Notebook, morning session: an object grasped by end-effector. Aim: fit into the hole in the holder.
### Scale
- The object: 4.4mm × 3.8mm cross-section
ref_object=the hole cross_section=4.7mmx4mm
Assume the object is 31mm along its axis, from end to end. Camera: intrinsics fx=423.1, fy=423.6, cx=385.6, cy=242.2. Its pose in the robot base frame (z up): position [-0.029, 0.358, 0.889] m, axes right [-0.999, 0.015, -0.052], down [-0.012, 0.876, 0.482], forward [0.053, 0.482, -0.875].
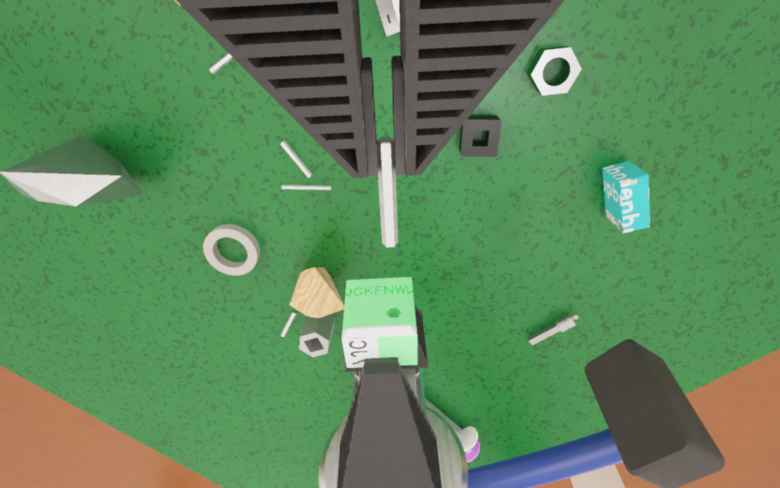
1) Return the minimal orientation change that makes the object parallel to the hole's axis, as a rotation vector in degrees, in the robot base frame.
[0, 0, 0]
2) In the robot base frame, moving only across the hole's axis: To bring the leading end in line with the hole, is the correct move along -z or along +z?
+z
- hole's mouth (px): (393,312)
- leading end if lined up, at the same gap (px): (390,252)
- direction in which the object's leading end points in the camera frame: [0.04, 0.78, 0.62]
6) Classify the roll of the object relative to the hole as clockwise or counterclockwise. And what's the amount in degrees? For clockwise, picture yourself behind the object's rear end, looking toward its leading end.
counterclockwise, 2°
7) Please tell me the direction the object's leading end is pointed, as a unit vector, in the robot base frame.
[-0.02, 0.99, -0.17]
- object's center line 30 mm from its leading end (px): (385,142)
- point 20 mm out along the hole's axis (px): (390,262)
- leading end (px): (390,243)
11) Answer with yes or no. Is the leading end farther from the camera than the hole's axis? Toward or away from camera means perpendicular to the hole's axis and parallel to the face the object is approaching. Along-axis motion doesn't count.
yes
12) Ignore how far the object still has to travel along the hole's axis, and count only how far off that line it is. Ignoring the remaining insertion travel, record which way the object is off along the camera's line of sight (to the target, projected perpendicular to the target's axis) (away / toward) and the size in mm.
Away, 3.9 mm
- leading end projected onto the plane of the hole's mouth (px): (393,302)
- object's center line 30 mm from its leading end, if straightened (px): (384,142)
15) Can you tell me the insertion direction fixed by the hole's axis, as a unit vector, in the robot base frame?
[-0.03, 0.99, -0.16]
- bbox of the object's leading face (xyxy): [382, 239, 397, 247]
